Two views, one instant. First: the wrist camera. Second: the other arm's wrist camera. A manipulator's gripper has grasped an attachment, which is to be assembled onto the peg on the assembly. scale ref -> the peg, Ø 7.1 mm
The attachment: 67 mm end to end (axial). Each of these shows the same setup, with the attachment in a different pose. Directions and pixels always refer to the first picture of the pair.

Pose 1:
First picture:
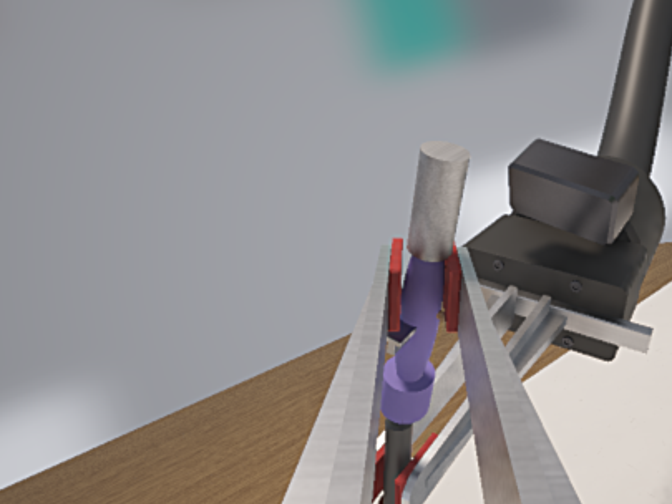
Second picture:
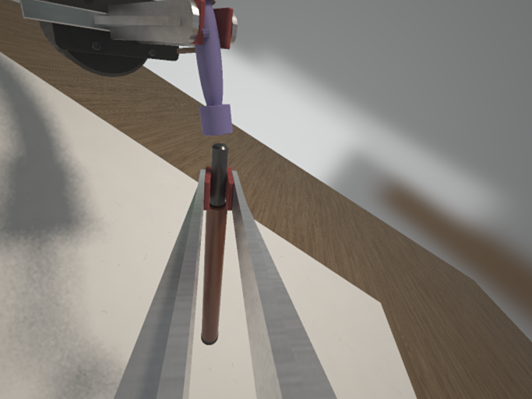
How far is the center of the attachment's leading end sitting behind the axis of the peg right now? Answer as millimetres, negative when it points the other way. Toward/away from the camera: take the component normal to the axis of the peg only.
-1

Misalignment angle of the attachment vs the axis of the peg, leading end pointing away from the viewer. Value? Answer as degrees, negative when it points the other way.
10.1

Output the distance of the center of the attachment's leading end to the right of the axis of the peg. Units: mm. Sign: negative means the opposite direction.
1

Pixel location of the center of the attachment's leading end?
(404, 404)

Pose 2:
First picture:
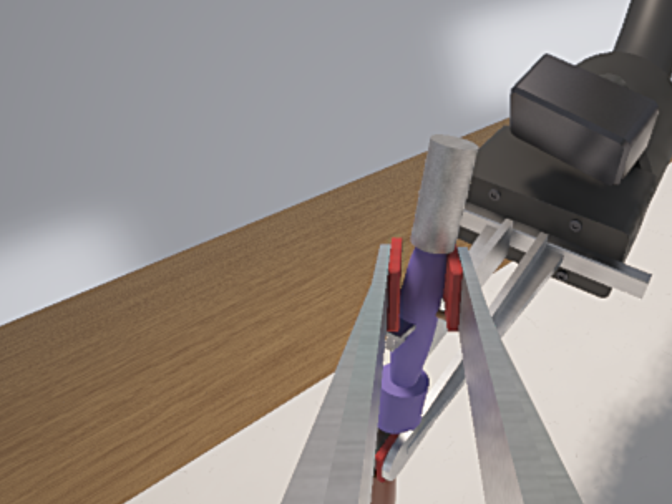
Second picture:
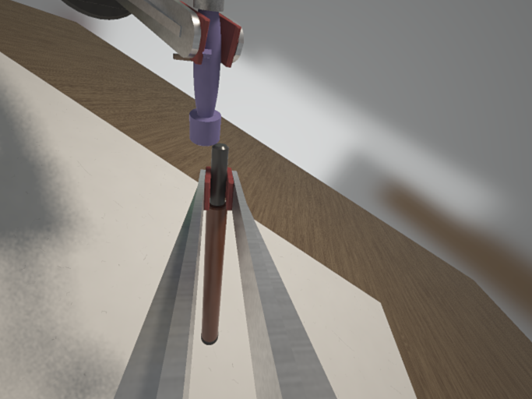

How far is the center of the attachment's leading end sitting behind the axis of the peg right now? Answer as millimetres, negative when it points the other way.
-6

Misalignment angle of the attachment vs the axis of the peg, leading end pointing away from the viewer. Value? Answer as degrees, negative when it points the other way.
-13.1

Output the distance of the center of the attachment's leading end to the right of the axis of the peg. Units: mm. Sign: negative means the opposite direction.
4

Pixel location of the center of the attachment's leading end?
(395, 415)

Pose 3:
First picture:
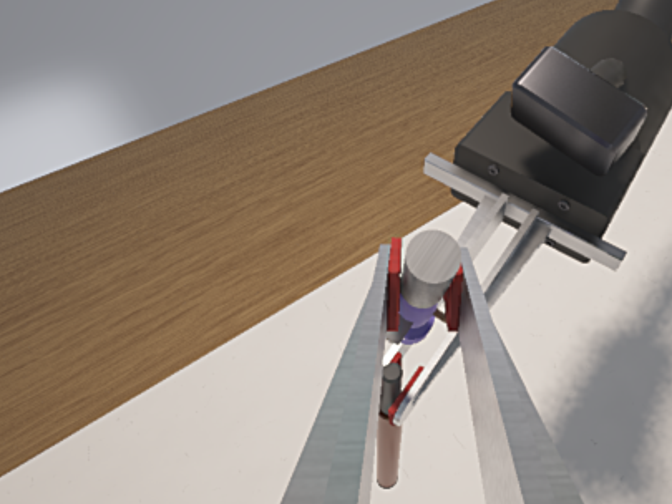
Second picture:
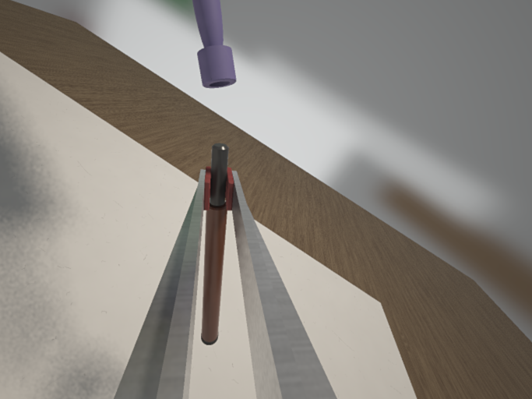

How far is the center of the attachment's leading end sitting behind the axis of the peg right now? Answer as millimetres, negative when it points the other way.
4

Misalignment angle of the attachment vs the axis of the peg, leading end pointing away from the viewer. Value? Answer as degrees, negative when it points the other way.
20.4

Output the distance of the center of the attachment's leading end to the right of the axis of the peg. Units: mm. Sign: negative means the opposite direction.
4

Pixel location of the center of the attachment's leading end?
(409, 322)

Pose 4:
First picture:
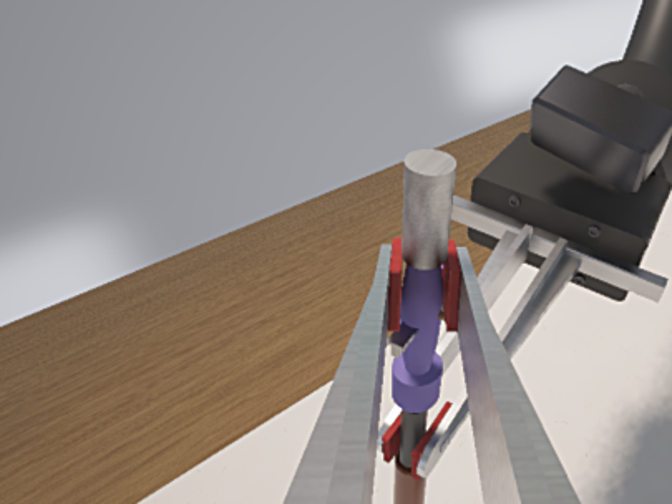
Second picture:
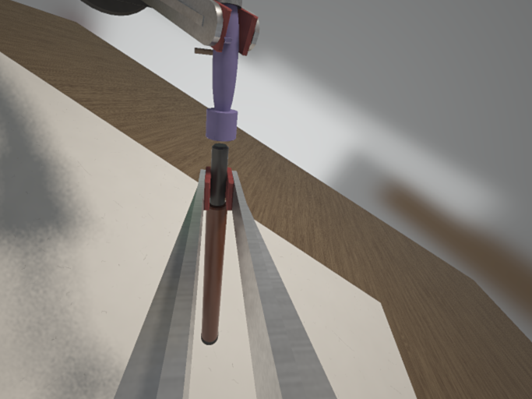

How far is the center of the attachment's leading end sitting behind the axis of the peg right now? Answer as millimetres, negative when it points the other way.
0

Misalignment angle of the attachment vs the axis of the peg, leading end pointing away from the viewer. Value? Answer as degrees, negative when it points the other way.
0.0

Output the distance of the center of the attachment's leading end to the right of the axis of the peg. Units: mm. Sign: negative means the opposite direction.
0

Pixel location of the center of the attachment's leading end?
(415, 392)
